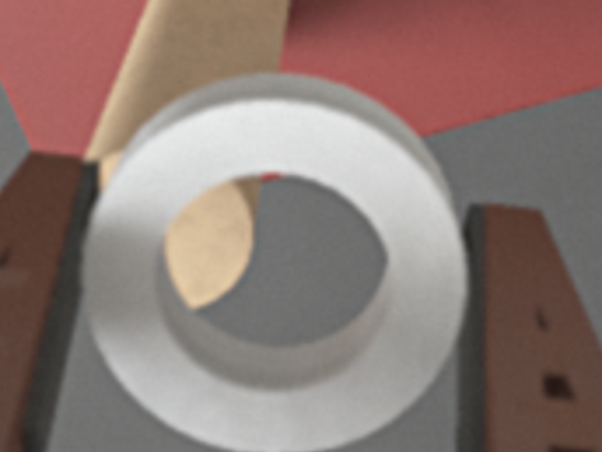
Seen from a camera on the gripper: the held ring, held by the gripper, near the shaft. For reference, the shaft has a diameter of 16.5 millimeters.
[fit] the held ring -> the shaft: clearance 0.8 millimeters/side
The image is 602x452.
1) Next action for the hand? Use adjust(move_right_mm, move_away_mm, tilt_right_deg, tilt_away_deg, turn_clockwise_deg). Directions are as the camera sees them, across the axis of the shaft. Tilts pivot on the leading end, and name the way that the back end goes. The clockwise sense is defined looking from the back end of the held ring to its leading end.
adjust(-10.0, 6.2, 1, 7, 0)
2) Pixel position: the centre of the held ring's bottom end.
(277, 245)
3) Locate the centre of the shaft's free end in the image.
(158, 231)
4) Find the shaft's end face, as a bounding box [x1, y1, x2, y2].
[64, 147, 252, 311]
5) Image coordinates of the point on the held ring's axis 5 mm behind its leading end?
(274, 270)
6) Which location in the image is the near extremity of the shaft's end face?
(173, 149)
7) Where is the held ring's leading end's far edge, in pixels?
(243, 402)
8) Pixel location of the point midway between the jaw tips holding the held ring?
(282, 202)
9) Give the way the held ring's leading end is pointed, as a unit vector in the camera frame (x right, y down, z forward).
[0.04, -0.28, 0.96]
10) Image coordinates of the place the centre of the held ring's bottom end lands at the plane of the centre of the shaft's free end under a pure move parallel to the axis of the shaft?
(283, 192)
